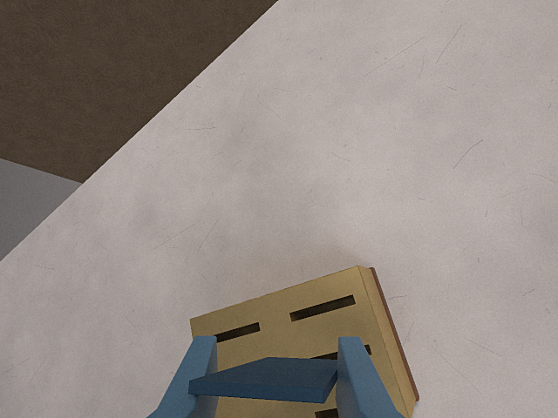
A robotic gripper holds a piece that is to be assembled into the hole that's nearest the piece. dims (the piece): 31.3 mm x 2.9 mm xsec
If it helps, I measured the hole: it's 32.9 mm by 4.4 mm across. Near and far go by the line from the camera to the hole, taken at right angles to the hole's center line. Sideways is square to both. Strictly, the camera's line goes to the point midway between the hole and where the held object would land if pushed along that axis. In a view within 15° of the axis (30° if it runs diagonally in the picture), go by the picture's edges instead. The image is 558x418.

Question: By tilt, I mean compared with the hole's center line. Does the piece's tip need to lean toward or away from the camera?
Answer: It needs to lean toward the camera.
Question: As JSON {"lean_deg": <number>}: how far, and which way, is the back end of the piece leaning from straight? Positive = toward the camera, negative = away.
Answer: {"lean_deg": 12}
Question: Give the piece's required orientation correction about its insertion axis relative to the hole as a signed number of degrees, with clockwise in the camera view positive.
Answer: -15°
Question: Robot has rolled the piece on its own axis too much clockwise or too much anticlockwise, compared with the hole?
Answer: clockwise
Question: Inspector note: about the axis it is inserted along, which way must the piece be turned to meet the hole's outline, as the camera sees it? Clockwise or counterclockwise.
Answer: counterclockwise
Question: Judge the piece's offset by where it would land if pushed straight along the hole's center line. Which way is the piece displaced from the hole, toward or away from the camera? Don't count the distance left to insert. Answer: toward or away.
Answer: away
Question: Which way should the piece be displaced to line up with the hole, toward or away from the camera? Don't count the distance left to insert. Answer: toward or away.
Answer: toward
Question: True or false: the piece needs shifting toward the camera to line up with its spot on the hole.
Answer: True
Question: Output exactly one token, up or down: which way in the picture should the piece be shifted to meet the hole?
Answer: down
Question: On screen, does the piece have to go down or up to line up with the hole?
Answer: Down
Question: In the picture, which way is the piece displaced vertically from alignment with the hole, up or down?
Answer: Up
